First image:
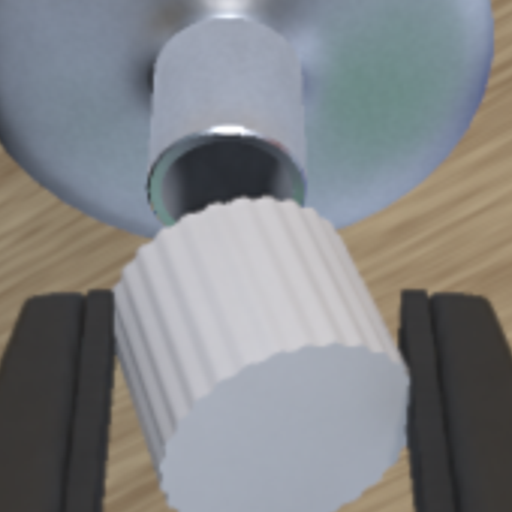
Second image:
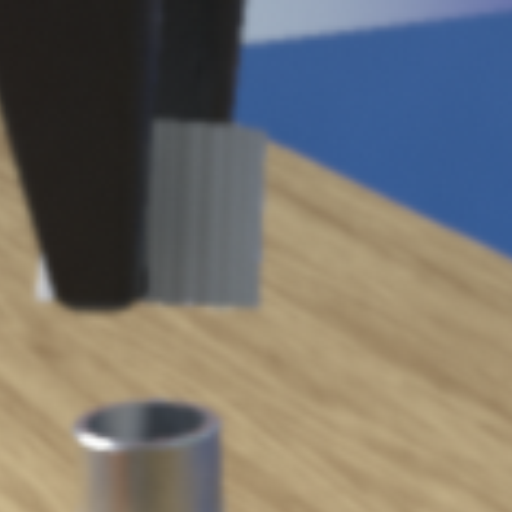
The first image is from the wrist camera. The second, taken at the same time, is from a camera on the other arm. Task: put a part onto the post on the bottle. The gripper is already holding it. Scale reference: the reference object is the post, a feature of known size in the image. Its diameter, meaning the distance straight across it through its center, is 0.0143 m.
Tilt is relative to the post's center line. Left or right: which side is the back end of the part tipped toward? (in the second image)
Right
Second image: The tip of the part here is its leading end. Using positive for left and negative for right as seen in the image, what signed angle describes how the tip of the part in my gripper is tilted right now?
5°
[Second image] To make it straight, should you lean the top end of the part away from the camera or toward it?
toward
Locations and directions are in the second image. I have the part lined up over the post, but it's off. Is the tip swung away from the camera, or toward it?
Toward the camera.
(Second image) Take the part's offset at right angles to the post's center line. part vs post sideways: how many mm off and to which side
0.9 mm, right
